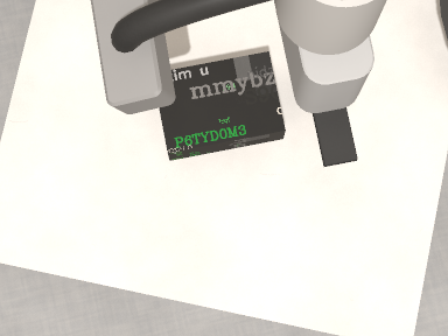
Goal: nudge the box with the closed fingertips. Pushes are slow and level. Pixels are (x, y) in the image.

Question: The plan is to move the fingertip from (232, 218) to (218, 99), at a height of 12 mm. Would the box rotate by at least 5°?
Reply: No
